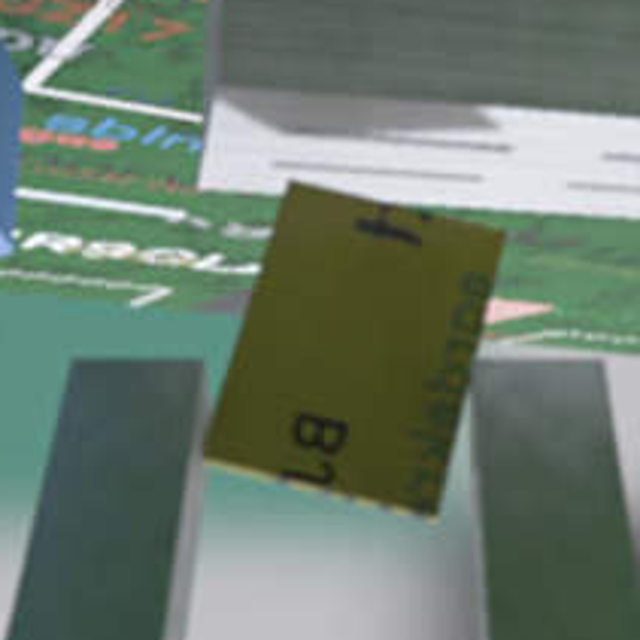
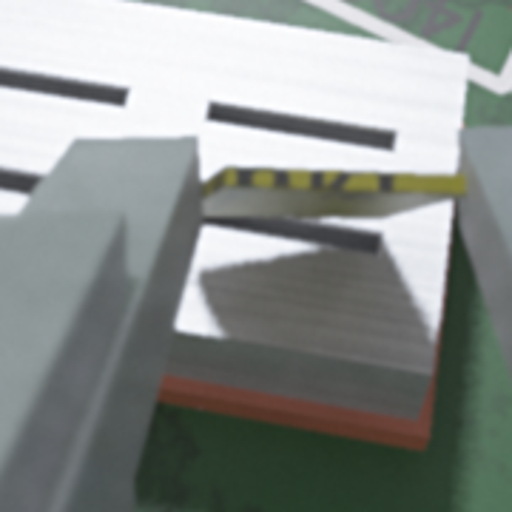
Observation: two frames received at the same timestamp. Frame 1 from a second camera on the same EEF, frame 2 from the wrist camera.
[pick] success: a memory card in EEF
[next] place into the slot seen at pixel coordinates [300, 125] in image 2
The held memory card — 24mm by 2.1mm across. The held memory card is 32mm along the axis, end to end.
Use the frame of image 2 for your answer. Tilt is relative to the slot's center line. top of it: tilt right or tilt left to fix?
left
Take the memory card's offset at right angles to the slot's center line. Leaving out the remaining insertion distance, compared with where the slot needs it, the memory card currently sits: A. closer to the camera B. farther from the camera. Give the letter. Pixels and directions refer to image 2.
A
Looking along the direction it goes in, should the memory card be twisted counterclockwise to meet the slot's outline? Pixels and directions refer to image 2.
No.
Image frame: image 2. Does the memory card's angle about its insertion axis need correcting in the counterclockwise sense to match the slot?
No.
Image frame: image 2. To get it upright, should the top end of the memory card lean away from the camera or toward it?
away
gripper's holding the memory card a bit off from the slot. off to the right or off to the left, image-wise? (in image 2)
to the left
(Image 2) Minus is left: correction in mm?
2.7 mm
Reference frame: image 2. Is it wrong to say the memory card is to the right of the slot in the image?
Yes
